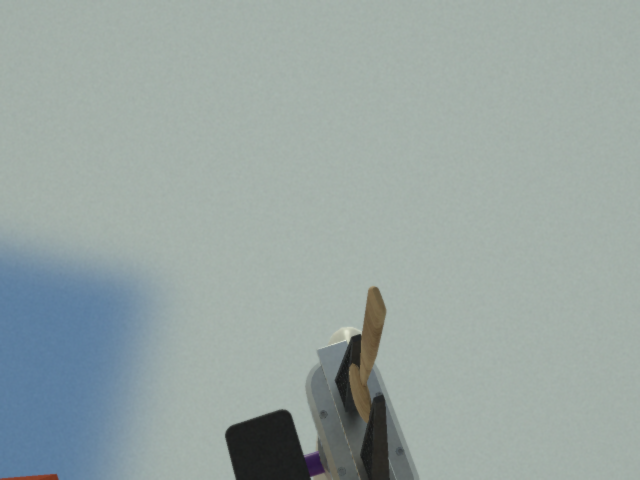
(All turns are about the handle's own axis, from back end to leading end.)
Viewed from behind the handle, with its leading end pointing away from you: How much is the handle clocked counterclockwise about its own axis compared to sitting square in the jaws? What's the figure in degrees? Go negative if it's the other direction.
0
